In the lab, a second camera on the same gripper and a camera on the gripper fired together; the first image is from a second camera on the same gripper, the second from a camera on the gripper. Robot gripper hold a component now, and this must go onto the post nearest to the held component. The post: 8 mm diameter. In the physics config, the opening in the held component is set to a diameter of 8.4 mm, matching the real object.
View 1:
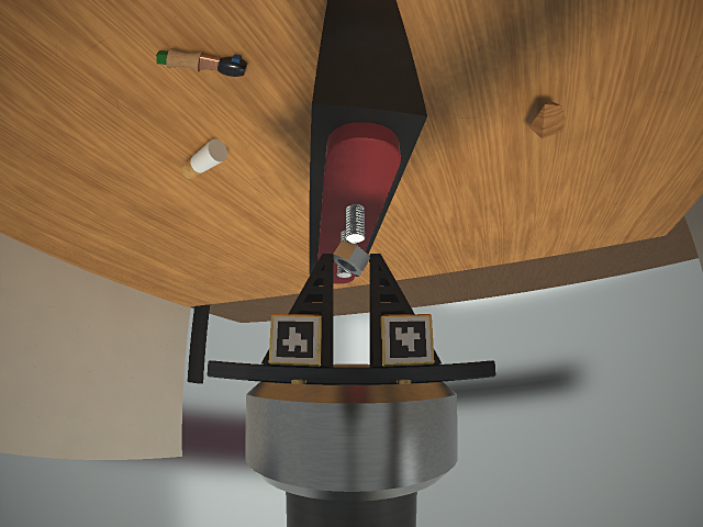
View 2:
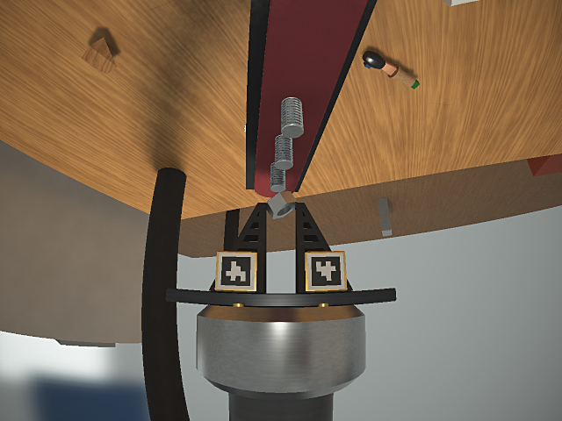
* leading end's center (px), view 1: (355, 251)
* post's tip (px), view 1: (355, 238)
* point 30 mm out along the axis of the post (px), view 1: (355, 312)
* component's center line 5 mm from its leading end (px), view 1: (349, 261)
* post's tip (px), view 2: (277, 189)
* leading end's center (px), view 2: (277, 199)
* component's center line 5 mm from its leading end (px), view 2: (282, 207)
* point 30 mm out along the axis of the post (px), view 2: (277, 248)
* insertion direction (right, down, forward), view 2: [0.00, -0.93, 0.37]
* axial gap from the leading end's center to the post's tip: 6 mm
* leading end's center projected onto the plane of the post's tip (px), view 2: (277, 189)
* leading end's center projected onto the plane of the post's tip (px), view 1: (355, 238)
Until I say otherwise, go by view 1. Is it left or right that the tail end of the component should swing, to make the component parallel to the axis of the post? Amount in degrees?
right, 29.9°
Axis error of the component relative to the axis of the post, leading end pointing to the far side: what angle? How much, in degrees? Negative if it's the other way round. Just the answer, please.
-1.4
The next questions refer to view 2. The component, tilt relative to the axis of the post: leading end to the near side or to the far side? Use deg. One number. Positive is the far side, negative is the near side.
2.3
